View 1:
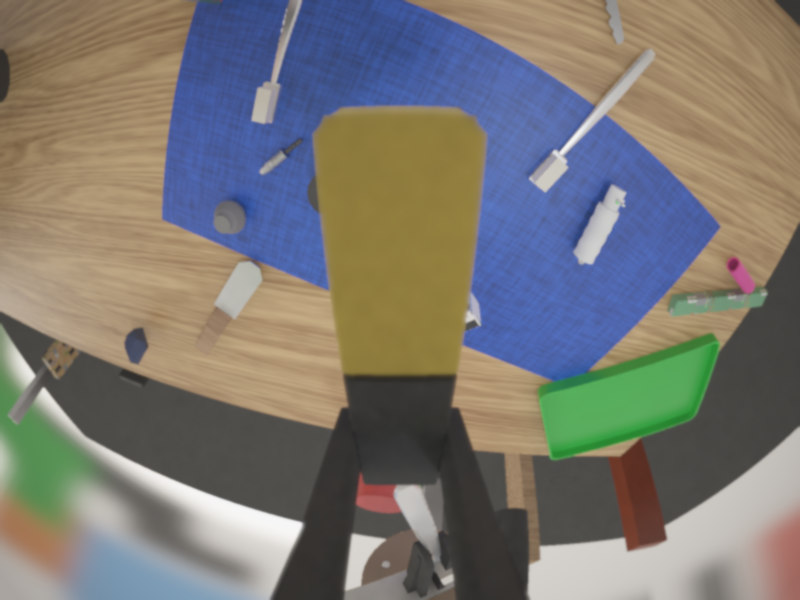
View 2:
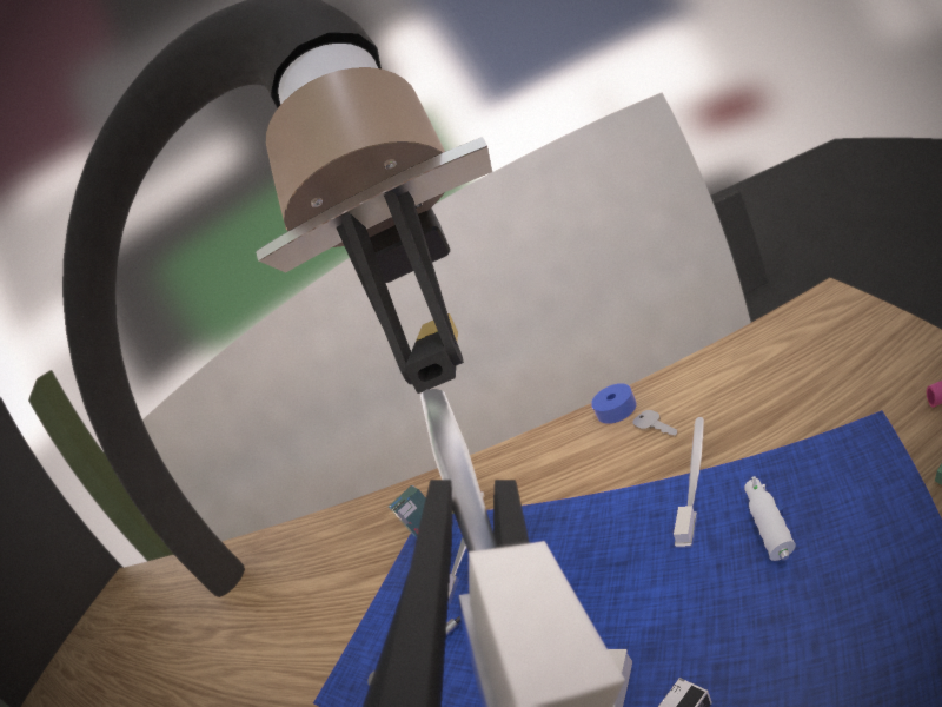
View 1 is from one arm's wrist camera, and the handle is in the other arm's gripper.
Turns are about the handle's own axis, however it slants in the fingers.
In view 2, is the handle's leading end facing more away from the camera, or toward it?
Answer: away
